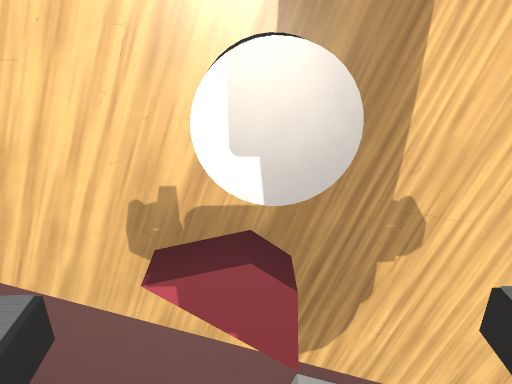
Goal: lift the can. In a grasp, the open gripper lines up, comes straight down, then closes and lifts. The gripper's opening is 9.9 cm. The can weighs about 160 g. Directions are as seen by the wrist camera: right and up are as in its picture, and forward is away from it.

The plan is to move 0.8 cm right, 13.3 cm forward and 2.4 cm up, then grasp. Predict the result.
It slips out as the fingers close.
